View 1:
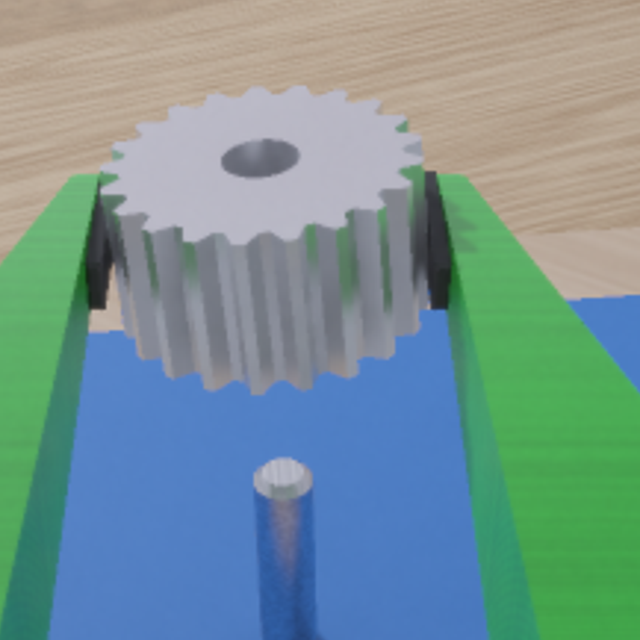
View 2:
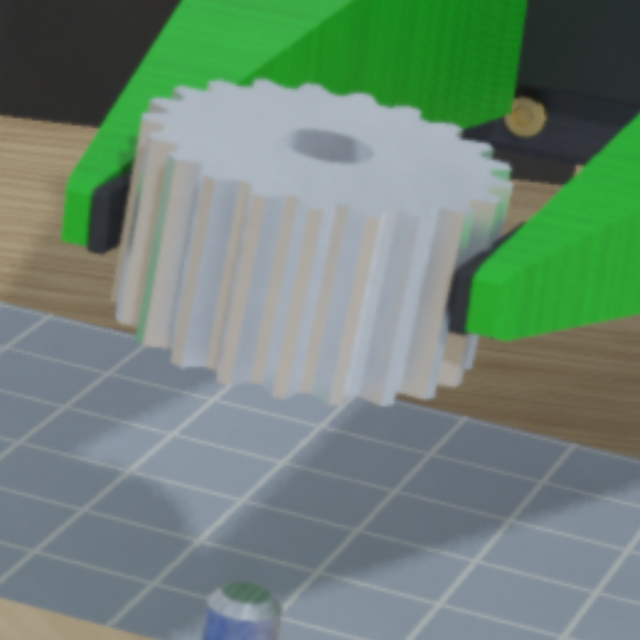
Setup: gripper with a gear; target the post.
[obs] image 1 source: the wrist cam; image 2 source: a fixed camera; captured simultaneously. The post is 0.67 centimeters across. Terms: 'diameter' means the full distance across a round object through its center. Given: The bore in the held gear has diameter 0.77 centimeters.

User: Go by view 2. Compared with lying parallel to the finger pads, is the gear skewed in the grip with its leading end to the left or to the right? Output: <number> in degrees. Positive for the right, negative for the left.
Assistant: -5
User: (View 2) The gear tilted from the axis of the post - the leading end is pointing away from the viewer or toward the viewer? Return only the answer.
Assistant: away
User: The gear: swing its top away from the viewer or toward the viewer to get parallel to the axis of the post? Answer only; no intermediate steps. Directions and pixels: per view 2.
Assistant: away
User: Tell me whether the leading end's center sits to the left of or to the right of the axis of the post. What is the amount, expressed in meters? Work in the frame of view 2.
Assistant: right, 0.0006 m
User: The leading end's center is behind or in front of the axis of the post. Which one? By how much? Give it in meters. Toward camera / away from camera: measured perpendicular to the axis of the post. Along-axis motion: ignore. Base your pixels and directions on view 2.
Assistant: behind, 0.0016 m
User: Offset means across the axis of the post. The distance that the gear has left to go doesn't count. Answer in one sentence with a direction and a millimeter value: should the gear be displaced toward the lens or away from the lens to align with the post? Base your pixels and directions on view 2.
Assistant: It should be displaced 1.6 mm toward the lens.
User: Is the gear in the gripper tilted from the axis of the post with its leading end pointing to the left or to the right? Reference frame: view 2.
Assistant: left
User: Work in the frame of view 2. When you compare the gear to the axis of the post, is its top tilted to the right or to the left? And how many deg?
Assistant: right, 3°
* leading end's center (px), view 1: [275, 300]
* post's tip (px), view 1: [282, 471]
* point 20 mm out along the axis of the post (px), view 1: [277, 325]
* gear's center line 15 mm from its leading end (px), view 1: [261, 171]
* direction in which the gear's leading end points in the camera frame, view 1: [0.09, 0.85, 0.52]
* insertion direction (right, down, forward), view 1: [0.03, 0.84, 0.54]
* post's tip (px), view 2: [246, 593]
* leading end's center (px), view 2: [291, 327]
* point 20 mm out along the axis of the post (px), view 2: [277, 380]
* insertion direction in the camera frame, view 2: [-0.10, 0.90, 0.42]
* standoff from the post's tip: 0.0244 m
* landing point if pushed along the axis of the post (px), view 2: [254, 587]
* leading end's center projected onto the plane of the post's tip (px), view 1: [282, 481]
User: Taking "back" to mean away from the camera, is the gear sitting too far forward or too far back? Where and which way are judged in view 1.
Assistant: too far forward
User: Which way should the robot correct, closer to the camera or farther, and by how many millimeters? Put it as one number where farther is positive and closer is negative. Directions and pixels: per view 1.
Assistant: +1.7 mm
